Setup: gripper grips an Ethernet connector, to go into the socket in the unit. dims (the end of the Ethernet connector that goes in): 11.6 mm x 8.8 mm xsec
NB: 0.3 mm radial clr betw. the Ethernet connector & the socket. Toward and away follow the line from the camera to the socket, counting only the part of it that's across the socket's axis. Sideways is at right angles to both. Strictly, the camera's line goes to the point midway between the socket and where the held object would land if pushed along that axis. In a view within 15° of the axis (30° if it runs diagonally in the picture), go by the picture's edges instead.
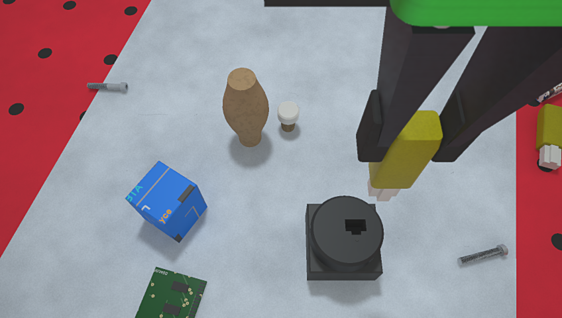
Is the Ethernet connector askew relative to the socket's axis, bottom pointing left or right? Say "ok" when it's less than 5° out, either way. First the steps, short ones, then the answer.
Bottom at (381, 189)
50 mm back along its center line: (415, 128)
If it were straight, that would be at (415, 128)
The difference has a component of 0.0 px right
At about 3.23 px/mm, that's 0.0 / 3.23 = 0.0 mm
Its top leans asin(0.0 / 50) = 0° that way
So: ok

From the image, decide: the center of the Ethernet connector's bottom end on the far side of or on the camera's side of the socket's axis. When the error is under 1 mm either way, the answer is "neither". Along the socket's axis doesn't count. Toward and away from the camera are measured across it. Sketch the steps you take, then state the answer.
Bottom at (381, 189), socket at (355, 225)
Gap along the axis ≈ 66.4 mm
Pushed straight in, it lands at (356, 234)
Its miss has a component of 7.8 px towards the camera
Scale that way ≈ 1.61 px/mm
Offset = 7.8 / 1.61 = 4.8 mm
So: camera's side

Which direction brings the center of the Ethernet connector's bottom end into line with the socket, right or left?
left

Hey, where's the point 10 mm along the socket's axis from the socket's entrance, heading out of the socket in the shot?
(358, 219)

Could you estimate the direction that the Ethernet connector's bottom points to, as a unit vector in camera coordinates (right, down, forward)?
[0.00, 0.45, 0.89]

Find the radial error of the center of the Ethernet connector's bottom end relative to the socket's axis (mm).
5.6 mm
